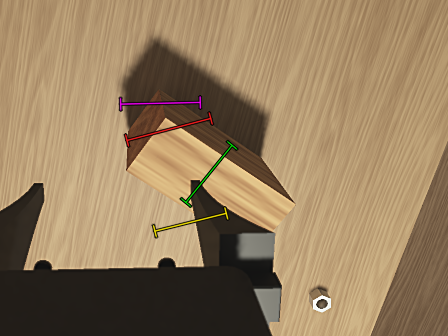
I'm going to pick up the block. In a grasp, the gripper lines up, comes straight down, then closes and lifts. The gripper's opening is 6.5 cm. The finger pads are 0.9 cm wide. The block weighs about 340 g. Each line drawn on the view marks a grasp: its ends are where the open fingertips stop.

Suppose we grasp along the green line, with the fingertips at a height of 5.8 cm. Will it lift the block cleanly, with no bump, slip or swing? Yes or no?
Yes
